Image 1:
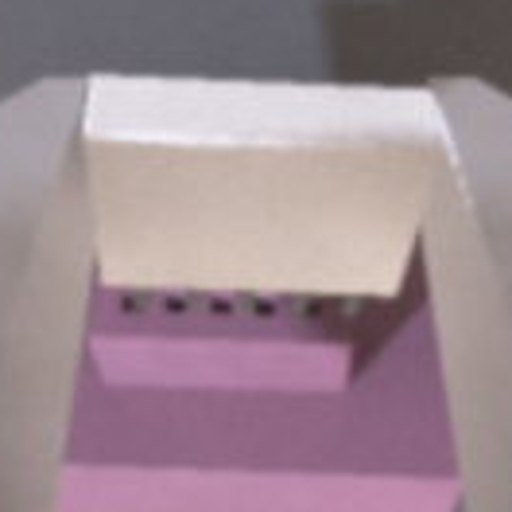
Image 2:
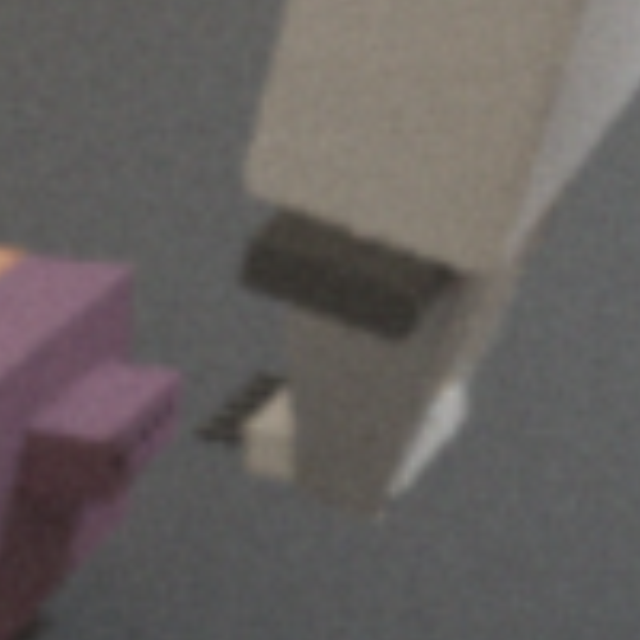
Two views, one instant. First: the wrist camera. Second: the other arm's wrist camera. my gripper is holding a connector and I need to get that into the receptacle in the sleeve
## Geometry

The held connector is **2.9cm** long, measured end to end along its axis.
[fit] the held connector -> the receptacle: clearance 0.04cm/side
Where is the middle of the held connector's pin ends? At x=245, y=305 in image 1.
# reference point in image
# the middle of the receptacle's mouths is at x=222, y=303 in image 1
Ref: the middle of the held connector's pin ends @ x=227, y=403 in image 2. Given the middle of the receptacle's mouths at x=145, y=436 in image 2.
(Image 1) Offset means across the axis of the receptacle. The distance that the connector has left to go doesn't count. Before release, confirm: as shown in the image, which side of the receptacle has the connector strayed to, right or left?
Right
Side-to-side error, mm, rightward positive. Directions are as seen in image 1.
2.4 mm
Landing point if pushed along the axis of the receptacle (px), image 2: x=137, y=391
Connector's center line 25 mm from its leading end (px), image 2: x=405, y=431
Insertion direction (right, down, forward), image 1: [0.02, 0.60, 0.80]
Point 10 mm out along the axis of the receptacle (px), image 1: x=217, y=254
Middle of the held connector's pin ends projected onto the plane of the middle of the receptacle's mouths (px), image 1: x=249, y=365
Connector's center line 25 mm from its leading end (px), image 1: x=262, y=141
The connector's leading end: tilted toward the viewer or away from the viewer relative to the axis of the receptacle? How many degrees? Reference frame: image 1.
Away, 1°
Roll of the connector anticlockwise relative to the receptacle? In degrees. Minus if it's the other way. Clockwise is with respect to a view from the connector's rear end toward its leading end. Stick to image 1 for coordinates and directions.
+3
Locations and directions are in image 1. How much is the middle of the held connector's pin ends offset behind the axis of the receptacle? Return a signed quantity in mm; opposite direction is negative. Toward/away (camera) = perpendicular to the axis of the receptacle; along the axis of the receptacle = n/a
-8.1
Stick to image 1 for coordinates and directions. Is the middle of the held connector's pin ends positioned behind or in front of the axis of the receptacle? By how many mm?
In front, 8.1 mm
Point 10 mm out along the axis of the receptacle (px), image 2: x=214, y=445
